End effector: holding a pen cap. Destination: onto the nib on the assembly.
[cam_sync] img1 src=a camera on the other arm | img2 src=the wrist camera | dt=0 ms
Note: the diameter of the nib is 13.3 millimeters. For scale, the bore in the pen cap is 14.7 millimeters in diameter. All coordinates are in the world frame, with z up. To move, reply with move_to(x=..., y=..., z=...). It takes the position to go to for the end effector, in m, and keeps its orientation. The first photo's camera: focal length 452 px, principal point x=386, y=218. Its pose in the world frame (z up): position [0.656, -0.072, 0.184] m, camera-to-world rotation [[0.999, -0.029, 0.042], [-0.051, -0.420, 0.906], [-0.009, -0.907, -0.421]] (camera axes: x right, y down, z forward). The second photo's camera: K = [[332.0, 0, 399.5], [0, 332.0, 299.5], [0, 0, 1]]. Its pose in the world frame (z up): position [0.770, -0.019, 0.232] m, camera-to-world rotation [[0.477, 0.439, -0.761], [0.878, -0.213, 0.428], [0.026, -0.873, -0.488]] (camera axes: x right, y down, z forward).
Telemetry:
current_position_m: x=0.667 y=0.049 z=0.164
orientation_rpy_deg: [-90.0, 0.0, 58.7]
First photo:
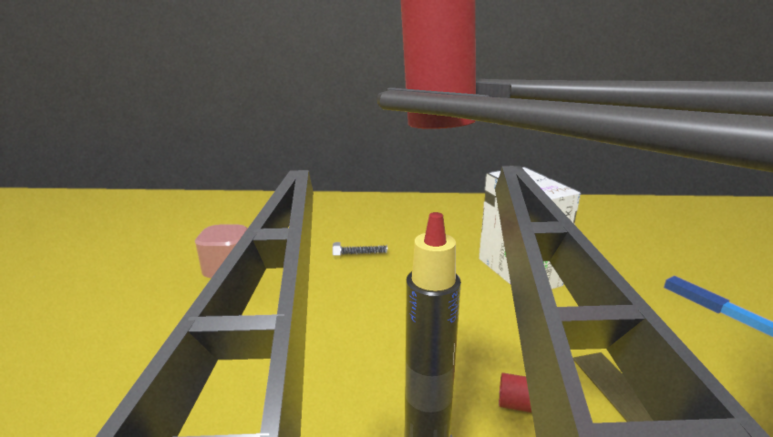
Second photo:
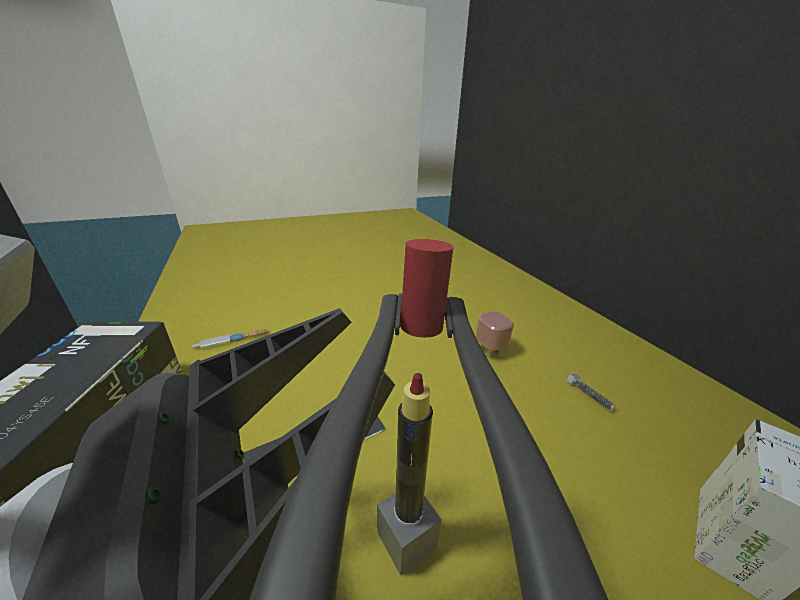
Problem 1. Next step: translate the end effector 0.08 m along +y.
move_to(x=0.667, y=0.129, z=0.164)

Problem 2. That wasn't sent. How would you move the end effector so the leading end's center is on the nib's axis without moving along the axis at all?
move_to(x=0.667, y=0.049, z=0.164)
